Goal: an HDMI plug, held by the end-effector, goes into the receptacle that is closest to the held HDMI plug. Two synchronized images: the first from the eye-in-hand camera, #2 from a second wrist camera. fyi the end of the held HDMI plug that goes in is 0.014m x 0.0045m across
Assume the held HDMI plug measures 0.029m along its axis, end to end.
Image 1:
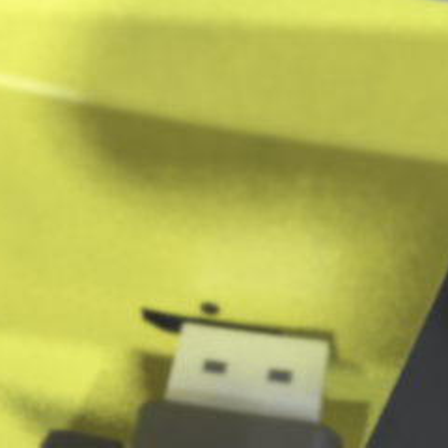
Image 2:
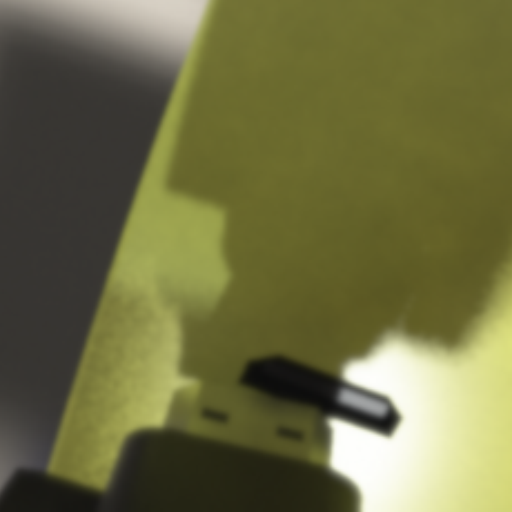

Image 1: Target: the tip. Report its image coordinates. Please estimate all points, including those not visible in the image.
[257, 342]
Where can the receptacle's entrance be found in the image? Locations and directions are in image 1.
[210, 330]
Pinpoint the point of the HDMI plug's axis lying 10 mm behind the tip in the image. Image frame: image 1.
[239, 435]
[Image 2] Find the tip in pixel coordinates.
[254, 412]
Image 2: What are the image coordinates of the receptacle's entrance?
[324, 394]
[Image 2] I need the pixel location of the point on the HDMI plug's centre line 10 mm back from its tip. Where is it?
[238, 491]
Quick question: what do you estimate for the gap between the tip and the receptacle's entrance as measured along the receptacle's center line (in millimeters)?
2.0
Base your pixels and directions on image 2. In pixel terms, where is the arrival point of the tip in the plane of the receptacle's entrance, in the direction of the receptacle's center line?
[258, 398]
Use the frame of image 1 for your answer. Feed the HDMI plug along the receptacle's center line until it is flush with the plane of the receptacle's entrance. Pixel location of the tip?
[259, 325]
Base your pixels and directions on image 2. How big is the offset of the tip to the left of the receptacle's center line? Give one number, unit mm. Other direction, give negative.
5.4
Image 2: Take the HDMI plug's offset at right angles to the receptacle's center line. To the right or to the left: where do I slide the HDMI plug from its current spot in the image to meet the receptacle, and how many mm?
To the right, 5.4 mm
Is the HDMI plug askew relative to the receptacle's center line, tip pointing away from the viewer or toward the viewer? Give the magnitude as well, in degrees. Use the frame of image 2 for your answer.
1° away
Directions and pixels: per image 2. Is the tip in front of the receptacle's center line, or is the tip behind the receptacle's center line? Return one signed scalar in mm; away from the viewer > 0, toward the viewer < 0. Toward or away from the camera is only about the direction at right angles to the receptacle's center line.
2.2
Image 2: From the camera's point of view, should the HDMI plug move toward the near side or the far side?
Toward the near side.
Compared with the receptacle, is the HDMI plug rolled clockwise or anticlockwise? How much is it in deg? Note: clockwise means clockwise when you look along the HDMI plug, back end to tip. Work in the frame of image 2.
8° anticlockwise
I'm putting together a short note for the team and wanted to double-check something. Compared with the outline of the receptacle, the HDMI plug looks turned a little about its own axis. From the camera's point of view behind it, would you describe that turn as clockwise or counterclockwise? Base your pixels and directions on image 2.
Counterclockwise
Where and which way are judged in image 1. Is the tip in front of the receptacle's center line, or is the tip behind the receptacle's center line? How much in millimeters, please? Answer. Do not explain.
3.4 mm in front
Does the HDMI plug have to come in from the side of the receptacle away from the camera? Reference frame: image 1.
No
